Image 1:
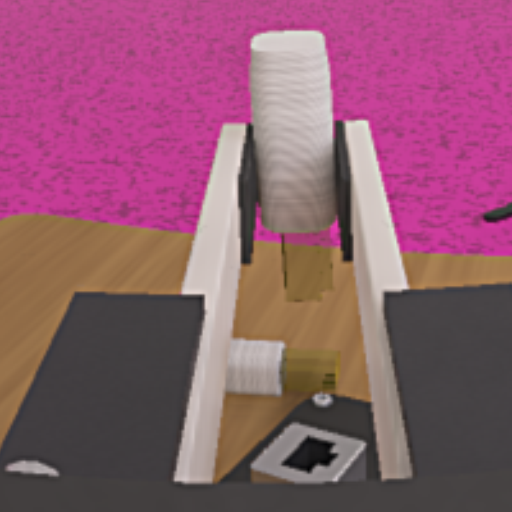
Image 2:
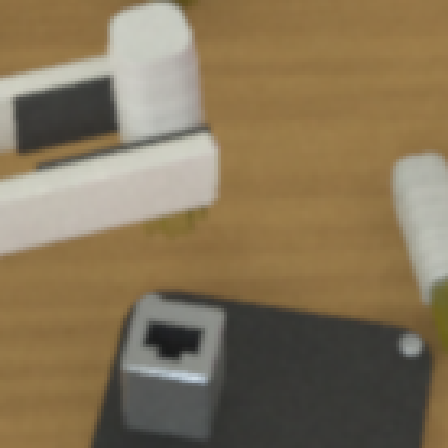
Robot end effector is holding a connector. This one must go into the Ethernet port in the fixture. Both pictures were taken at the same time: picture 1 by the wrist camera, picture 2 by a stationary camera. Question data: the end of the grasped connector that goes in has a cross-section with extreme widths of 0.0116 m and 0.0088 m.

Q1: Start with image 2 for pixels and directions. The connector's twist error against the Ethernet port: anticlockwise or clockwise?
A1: The twist error is anticlockwise.

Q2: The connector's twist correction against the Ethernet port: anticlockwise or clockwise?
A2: The twist correction is clockwise.

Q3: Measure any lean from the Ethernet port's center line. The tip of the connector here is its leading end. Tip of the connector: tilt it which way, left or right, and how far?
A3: 3.4° to the left

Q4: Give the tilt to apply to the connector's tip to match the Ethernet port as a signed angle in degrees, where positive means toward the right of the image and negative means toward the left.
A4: -3.4°

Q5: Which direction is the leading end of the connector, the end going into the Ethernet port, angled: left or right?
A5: right
